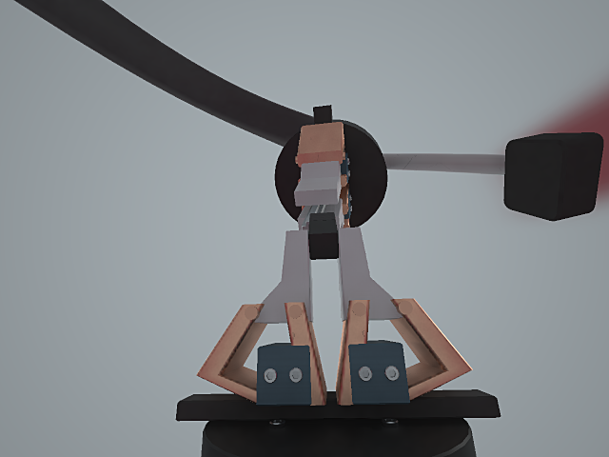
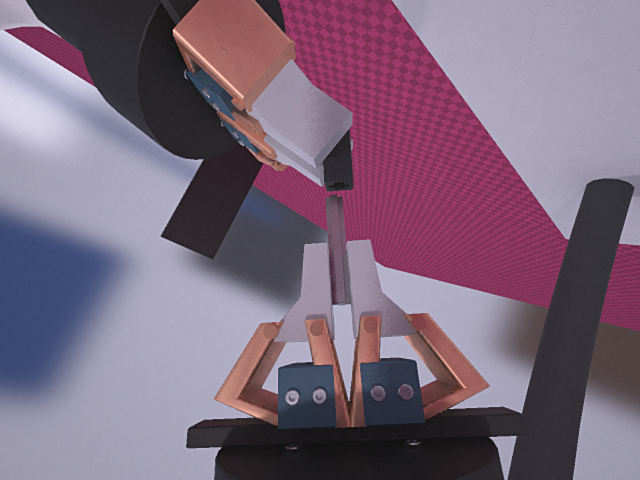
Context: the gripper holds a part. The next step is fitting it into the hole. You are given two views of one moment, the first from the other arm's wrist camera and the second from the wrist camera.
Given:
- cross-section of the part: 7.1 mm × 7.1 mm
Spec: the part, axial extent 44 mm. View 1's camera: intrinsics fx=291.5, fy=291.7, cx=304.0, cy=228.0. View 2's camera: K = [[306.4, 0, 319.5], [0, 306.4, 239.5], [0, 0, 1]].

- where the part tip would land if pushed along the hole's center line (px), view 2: (333, 192)
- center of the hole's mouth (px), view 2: (339, 186)
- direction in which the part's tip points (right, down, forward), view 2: [-0.05, -0.94, 0.34]
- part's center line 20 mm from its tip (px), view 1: (315, 213)
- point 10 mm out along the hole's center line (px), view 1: (322, 216)
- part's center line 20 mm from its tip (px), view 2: (337, 242)
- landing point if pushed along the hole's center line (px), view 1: (308, 230)
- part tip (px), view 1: (309, 228)
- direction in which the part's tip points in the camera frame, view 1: [-0.18, 0.39, -0.90]
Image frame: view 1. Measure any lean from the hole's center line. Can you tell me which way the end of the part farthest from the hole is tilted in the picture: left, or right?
Right
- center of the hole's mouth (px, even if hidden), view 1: (322, 224)
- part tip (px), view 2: (333, 198)
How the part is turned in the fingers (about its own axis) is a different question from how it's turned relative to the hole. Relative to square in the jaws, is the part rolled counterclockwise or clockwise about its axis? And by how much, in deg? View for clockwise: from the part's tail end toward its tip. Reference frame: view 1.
0 deg
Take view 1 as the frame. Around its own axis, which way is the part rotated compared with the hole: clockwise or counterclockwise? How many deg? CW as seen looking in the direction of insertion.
2 deg clockwise
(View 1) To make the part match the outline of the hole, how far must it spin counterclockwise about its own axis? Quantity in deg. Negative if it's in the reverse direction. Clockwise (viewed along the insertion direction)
+2
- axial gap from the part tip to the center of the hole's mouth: 2.7 mm
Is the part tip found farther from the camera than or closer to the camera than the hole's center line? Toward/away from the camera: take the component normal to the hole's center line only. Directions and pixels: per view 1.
farther
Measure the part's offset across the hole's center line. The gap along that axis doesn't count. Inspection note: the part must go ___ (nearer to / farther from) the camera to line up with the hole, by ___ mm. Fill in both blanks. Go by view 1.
Nearer to, 3.2 mm
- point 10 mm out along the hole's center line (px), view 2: (340, 209)
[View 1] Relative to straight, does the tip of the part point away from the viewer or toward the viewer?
away
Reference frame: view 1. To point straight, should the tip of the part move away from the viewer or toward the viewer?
toward
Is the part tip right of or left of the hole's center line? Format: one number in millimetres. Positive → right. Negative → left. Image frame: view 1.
-6.3
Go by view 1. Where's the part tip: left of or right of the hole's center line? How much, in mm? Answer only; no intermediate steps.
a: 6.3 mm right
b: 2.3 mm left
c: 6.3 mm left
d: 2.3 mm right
c
